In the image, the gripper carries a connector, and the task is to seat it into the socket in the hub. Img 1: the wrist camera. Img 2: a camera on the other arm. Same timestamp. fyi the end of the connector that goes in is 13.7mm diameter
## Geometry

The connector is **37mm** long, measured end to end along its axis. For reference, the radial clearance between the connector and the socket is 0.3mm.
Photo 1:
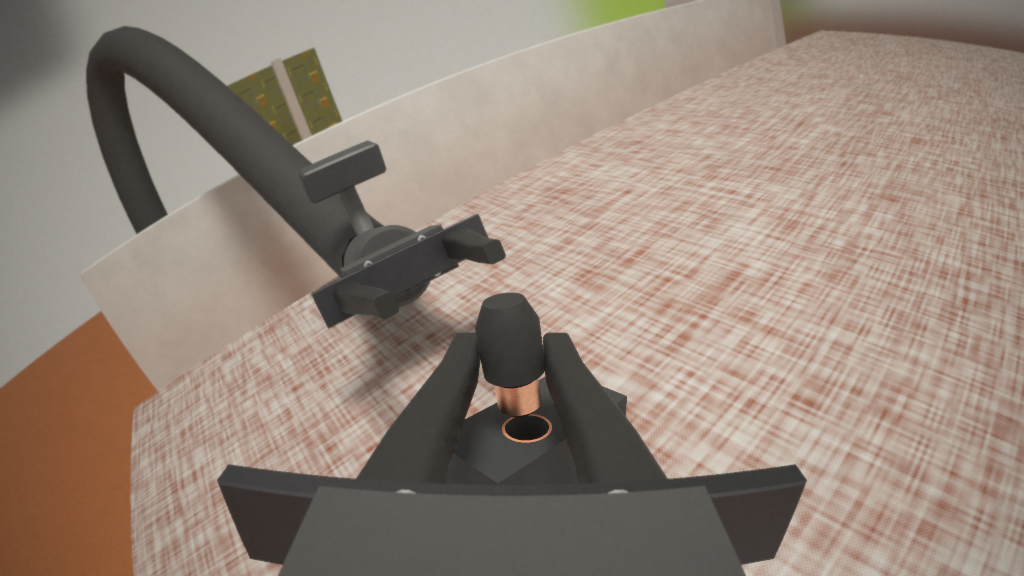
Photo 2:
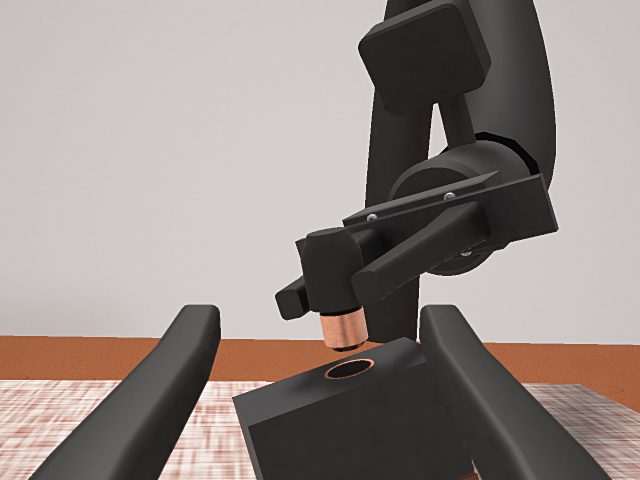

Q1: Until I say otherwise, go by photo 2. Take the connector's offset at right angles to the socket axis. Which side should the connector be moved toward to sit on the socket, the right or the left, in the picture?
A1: left

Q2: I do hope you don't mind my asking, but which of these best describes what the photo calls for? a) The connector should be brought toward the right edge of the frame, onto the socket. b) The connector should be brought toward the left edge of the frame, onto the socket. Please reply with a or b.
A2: b
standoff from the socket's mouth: 7.4 mm
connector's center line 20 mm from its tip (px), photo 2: (336, 284)

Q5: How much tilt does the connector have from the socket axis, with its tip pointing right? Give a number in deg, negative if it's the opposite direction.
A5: -4.8
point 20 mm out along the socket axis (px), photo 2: (332, 308)

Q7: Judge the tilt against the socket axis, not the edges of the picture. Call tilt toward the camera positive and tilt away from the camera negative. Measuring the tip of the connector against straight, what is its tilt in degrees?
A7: -1.9°

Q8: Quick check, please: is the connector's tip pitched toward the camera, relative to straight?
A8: No
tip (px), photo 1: (520, 408)

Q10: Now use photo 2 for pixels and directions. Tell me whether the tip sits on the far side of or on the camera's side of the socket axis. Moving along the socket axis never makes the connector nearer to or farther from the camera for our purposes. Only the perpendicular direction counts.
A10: camera's side
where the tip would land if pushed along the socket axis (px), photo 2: (353, 368)
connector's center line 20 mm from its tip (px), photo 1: (511, 353)
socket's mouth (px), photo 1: (526, 427)
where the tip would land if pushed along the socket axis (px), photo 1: (521, 427)
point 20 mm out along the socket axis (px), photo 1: (524, 373)
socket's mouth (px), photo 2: (349, 368)
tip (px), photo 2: (347, 346)

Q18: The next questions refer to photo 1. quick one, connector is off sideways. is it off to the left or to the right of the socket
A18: to the left

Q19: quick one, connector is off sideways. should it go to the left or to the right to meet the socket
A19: to the right
